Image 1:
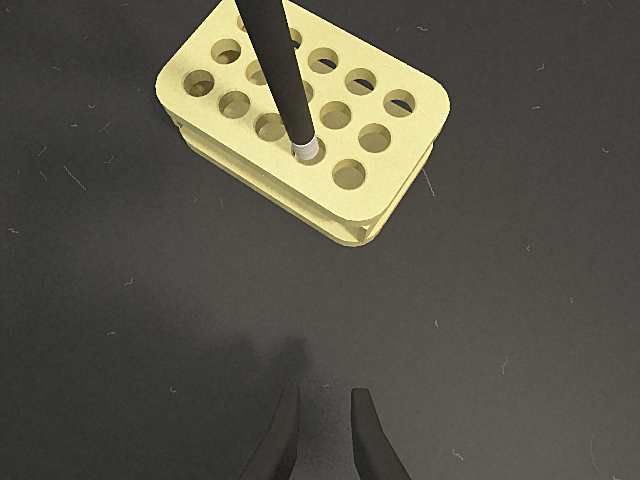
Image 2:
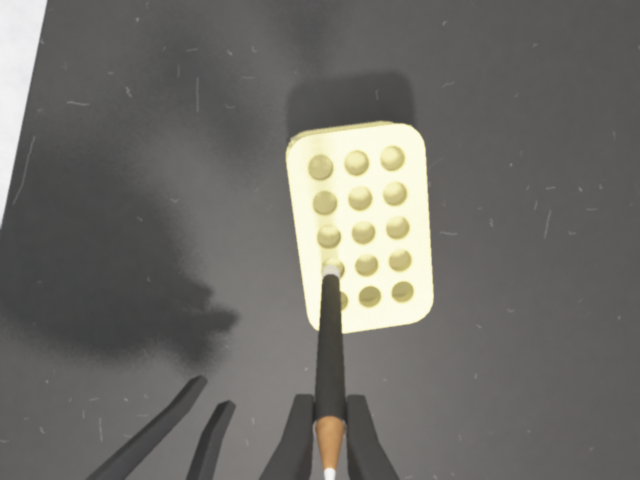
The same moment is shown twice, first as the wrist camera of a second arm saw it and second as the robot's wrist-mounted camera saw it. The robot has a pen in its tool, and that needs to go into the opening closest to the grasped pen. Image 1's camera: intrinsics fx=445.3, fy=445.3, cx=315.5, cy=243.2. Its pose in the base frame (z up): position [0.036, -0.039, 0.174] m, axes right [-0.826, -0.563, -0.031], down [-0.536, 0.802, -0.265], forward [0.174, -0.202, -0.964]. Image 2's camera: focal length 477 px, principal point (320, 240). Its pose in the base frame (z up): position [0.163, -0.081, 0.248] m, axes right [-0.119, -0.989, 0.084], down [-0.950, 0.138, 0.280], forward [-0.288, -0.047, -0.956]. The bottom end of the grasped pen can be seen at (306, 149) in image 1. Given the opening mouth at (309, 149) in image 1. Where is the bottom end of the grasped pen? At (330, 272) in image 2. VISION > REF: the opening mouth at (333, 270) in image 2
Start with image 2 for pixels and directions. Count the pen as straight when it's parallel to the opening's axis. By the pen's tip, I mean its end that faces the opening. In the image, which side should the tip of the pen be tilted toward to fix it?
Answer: Left
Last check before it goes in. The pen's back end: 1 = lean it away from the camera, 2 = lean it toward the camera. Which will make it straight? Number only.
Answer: 1
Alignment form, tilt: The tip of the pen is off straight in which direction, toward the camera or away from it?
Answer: The tip is off straight by 2.3° away from the camera.
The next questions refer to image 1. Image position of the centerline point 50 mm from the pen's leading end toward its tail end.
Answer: (279, 64)
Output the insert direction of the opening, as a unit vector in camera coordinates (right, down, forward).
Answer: [0.03, 0.26, 0.96]
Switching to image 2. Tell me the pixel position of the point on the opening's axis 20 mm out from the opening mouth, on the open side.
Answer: (338, 286)
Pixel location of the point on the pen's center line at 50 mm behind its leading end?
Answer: (330, 317)
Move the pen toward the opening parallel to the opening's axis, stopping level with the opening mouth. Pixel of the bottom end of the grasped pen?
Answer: (330, 271)
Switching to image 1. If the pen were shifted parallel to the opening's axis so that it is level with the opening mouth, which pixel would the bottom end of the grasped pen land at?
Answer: (307, 152)
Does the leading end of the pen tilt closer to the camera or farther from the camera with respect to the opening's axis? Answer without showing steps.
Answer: Farther
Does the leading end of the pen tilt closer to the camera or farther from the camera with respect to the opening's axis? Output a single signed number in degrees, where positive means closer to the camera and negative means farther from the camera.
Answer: -3.9
